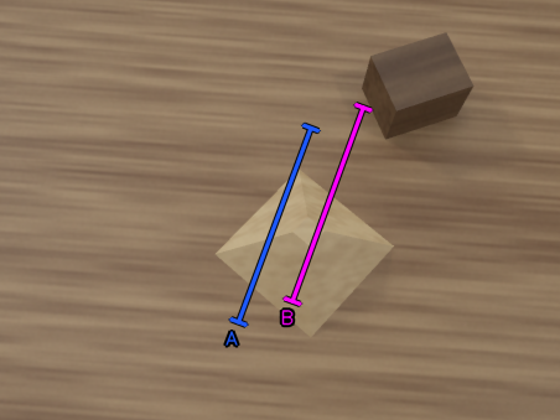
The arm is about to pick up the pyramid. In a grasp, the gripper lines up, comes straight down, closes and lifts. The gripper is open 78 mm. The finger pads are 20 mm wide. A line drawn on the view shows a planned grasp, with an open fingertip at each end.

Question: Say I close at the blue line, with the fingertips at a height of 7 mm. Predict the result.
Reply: It slips out of the fingers as they lift.
